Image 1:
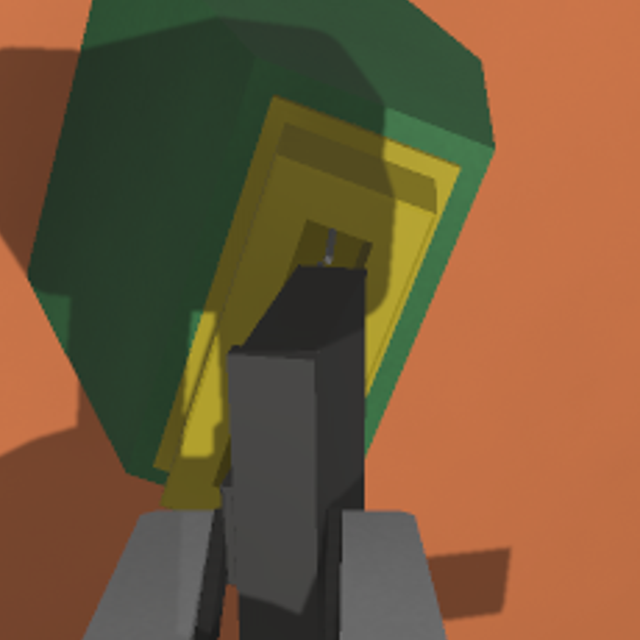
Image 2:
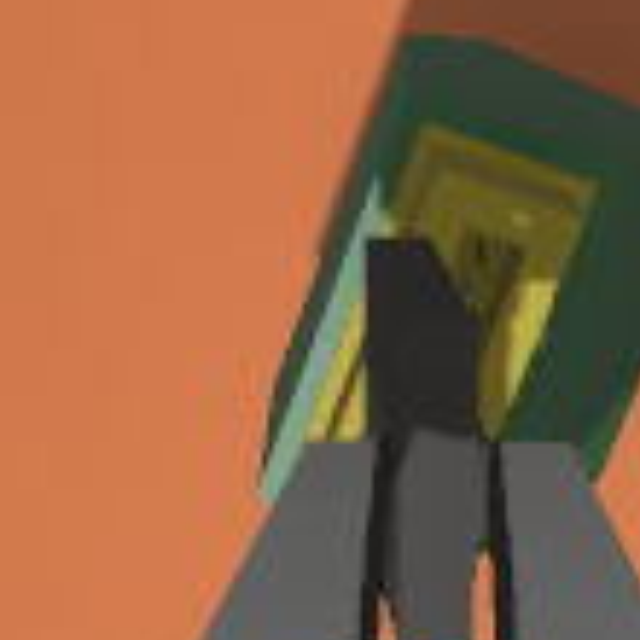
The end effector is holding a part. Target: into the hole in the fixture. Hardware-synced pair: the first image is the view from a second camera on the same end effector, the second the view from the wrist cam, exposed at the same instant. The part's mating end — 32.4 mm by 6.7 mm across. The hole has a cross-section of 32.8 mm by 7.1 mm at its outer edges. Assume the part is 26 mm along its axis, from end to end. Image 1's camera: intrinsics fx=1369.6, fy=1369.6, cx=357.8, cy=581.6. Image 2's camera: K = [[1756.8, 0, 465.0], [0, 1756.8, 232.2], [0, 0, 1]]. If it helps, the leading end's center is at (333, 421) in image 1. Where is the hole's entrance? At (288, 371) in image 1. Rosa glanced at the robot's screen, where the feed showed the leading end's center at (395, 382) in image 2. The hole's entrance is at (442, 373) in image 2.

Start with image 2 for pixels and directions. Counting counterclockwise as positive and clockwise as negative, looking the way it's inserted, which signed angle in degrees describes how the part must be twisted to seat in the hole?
-20°
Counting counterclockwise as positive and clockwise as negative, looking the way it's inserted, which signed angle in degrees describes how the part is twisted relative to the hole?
20°
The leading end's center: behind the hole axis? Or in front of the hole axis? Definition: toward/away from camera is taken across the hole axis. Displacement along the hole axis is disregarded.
In front
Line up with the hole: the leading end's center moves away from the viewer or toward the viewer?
Away
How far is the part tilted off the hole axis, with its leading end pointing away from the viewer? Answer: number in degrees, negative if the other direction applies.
-4
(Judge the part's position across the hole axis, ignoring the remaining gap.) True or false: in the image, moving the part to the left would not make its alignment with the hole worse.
False
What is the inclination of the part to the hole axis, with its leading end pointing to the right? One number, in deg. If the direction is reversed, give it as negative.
-8
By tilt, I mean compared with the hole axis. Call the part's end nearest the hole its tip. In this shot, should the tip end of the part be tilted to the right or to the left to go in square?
It should be tilted to the right.
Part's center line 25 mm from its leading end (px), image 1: (278, 536)
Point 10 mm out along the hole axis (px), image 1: (280, 414)
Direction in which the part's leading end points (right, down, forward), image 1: [0.17, -0.50, 0.85]
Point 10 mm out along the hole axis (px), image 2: (445, 406)
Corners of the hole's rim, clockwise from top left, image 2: (465, 225), (527, 247), (420, 514), (360, 494)
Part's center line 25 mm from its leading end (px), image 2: (436, 491)
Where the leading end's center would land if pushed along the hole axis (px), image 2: (394, 357)
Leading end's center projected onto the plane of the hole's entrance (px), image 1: (337, 388)
